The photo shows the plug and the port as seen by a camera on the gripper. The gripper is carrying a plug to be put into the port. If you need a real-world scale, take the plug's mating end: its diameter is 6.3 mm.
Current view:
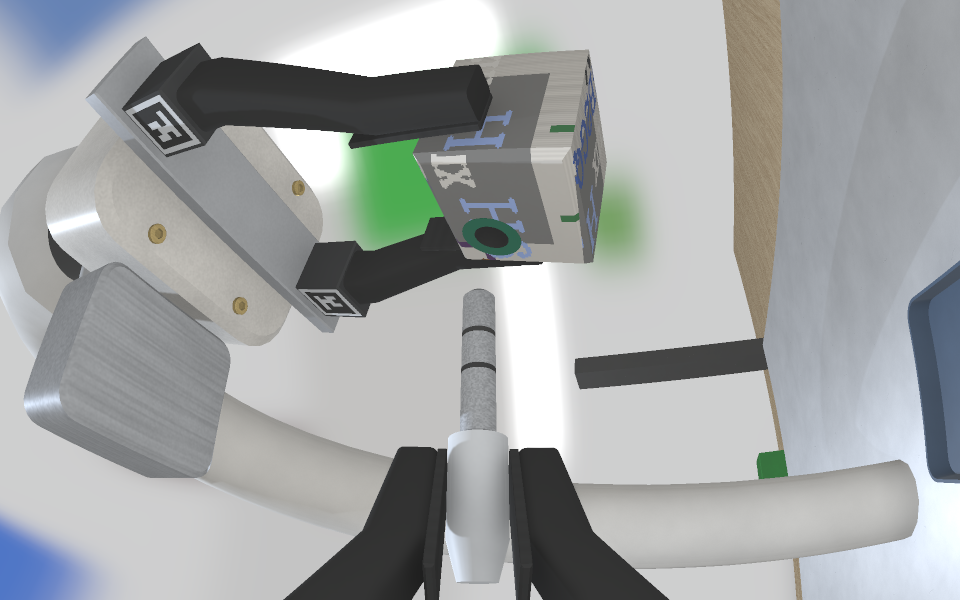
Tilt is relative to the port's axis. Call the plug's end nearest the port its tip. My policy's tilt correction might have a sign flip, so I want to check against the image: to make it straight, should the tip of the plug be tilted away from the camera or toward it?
The tip should be tilted toward the camera.
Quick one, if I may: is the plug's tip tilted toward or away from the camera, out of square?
Away
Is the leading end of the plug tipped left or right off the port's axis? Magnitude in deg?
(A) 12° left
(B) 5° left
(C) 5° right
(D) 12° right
A
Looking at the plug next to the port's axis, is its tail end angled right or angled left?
right
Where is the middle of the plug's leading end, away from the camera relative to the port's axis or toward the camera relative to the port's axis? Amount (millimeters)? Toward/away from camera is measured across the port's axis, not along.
4.9 mm away
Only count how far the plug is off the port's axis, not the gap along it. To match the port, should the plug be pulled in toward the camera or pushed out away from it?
Pulled in
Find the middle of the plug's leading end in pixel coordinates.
[479, 294]
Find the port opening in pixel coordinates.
[491, 237]
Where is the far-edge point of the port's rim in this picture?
[489, 246]
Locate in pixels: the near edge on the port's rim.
[494, 227]
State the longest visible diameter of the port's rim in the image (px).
35
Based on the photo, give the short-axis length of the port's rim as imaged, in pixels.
20
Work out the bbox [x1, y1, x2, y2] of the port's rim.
[474, 226, 508, 247]
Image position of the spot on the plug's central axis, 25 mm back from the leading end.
[478, 412]
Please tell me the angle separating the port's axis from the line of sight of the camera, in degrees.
55
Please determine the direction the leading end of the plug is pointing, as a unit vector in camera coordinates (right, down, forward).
[0.00, -0.83, 0.55]
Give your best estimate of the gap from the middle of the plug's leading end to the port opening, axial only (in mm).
10.8
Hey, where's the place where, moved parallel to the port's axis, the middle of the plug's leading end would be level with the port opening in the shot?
[491, 251]
